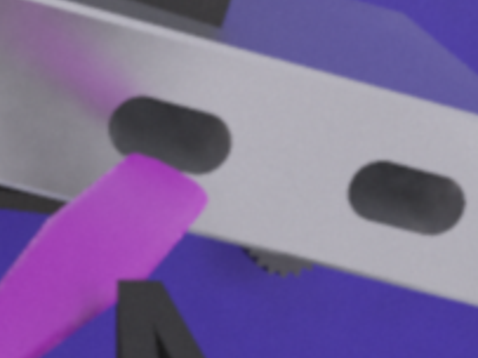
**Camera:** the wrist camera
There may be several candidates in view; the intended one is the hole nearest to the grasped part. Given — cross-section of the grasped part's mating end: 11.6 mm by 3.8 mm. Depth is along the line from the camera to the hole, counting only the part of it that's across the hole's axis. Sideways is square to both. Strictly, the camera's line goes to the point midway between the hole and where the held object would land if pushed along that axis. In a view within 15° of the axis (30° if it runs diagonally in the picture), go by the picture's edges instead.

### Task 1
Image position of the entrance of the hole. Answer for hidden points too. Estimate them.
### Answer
(170, 135)

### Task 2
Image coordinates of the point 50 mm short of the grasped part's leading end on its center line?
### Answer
(57, 287)

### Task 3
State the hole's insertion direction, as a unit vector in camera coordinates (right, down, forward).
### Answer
[-0.07, -0.38, 0.92]

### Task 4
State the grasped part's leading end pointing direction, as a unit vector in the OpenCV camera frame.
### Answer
[0.26, -0.28, 0.93]

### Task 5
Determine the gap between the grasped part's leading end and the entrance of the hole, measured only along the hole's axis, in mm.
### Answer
9.2 mm

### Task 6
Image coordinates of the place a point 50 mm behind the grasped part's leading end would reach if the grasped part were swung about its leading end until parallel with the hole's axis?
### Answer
(231, 344)

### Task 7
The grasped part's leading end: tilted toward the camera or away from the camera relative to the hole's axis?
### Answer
Away

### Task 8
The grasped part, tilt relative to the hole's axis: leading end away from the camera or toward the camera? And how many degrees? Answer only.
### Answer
Away, 12°

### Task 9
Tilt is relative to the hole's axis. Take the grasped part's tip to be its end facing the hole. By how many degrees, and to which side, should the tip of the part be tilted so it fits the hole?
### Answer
15° to the left

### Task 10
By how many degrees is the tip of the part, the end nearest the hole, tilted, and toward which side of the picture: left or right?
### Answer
15° to the right

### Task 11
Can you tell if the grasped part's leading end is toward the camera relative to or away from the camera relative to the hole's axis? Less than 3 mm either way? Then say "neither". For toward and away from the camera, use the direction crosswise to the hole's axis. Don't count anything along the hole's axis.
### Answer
neither

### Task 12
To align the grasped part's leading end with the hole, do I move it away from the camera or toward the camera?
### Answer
Toward

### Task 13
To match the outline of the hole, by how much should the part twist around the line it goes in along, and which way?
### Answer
Anticlockwise, 8°.

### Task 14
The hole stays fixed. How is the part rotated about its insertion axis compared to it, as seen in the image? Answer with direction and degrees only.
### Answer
clockwise 8 degrees
